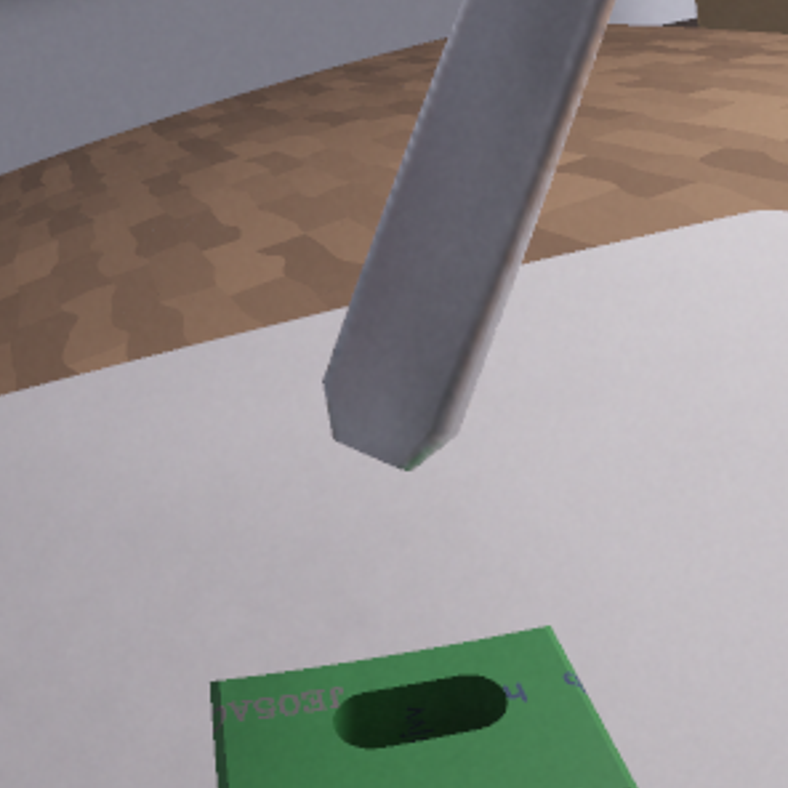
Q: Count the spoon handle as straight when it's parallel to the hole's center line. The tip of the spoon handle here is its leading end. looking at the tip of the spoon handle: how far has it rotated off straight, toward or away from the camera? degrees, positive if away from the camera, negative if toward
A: -18°

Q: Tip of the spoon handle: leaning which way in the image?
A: Left

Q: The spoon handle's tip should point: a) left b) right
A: b

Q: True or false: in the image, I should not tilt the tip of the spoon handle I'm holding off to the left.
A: True

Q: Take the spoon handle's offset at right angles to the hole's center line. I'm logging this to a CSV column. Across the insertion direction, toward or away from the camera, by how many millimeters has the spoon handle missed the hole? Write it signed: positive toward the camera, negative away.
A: -9.7

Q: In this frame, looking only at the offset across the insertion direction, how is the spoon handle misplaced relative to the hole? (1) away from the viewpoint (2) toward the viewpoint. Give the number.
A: 1

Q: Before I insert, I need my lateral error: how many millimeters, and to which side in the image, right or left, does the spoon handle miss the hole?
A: 2.7 mm, left
